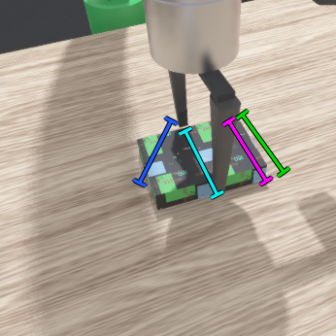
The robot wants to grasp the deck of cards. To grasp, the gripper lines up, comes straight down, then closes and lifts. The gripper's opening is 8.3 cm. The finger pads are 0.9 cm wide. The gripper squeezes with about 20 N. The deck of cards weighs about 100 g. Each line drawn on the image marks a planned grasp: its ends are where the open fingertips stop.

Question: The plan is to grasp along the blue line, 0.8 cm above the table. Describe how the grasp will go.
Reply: It slips out as the fingers close.
